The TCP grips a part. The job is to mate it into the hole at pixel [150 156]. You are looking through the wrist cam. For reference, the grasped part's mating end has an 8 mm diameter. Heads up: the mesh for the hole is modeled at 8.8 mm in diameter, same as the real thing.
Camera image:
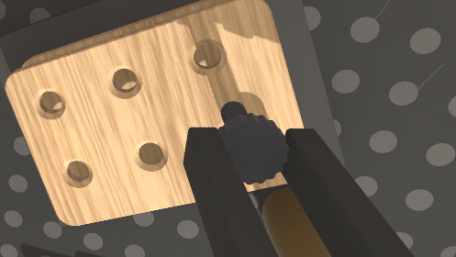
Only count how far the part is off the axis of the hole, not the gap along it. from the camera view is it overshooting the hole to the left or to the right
to the right
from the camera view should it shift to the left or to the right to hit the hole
to the left
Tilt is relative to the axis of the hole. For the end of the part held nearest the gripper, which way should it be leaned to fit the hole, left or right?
left
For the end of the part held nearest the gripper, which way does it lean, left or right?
right
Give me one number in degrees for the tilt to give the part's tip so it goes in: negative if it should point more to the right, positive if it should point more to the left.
-6°
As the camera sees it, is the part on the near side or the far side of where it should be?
the near side
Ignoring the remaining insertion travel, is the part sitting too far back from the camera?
No.
